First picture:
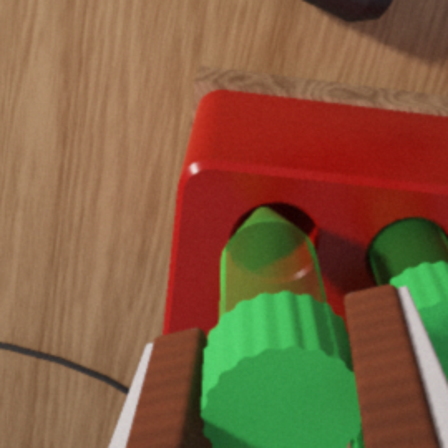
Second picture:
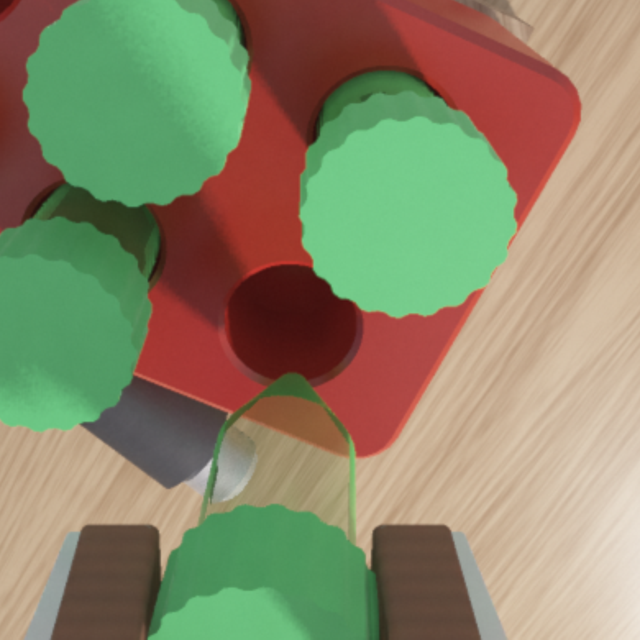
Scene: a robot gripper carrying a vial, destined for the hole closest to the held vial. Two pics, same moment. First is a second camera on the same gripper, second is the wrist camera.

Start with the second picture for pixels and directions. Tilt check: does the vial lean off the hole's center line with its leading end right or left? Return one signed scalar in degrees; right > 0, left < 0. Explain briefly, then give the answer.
Leading end at [292, 386]
30 mm back along its center line: [278, 518]
If it were straight, that would be at [289, 519]
The difference has a component of 11.6 px left
At about 7.95 px/mm, that's 11.6 / 7.95 = 1.5 mm
Its tail end leans asin(1.5 / 30) = 3° that way, so its leading end points right
Final answer: 3
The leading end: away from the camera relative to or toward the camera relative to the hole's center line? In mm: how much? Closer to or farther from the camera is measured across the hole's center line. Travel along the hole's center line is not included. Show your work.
The second picture: leading end at [292, 386], hole at [290, 327]
The first picture: leading end at [263, 216], hole at [276, 243]
Let g be the gap along the axis, d the offset away from the second picture's camera, and s the offset to the right in the second picture
s ≈ 0.6 mm
In the second picture it looks 9.2 mm out along the axis: 0.49 g + 0.87 d = 9.2
In the first picture it looks -6.2 mm out along the axis: 0.57 g - 0.8 d + 0.18 s = -6.2
Solving: g = 2.1 mm, d = 9.4 mm
Final answer: 9.4 mm away
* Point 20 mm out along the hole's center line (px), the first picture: [279, 300]
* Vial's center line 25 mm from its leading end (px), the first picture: [271, 286]
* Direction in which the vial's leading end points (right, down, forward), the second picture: [0.09, -0.32, 0.94]
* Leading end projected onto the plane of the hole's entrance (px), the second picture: [292, 379]
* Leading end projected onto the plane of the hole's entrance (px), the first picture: [263, 211]
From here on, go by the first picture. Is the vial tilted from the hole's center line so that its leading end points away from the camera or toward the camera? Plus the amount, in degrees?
1° away
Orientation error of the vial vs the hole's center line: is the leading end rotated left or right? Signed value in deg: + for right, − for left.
-3
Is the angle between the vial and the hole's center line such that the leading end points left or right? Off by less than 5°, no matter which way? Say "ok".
ok
